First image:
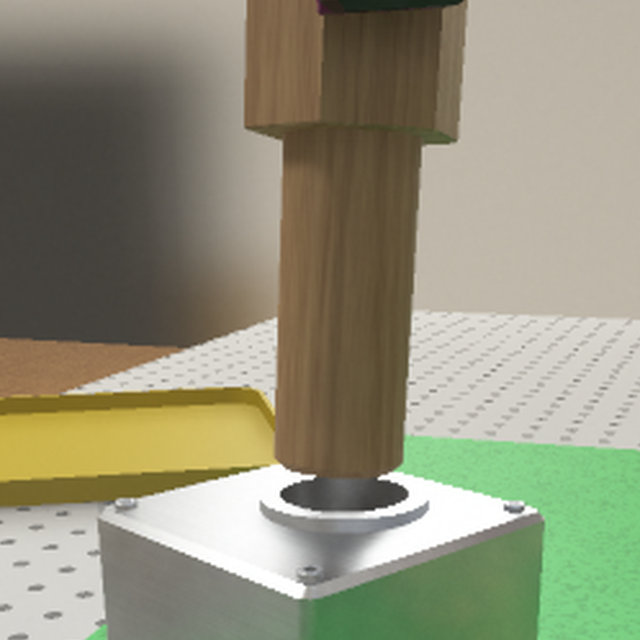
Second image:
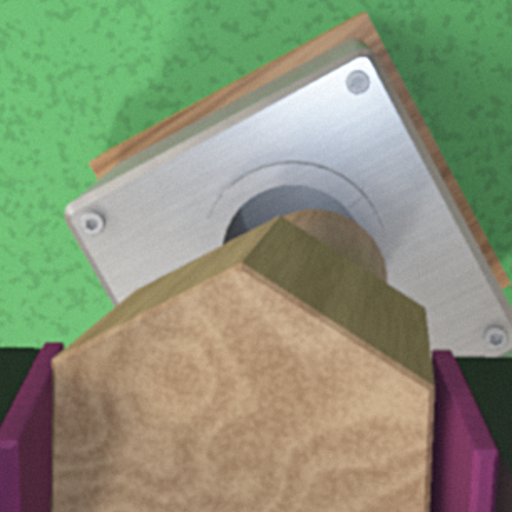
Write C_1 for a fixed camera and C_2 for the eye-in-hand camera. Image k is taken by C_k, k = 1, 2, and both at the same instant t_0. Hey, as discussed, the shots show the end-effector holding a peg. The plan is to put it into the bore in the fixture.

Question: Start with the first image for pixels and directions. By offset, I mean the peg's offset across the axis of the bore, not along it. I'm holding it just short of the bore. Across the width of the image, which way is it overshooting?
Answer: To the left.
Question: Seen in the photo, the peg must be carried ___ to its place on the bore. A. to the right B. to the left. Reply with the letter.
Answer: A
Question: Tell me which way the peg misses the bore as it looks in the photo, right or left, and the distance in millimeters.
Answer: Left, 1.3 millimeters
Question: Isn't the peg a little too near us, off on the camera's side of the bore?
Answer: Yes
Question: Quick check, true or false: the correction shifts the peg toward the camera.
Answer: False
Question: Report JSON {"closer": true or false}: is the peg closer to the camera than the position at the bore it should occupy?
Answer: {"closer": true}
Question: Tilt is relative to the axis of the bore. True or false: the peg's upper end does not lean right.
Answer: false
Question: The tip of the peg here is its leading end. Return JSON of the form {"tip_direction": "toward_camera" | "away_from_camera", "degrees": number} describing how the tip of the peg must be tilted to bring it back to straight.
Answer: {"tip_direction": "away_from_camera", "degrees": 5}
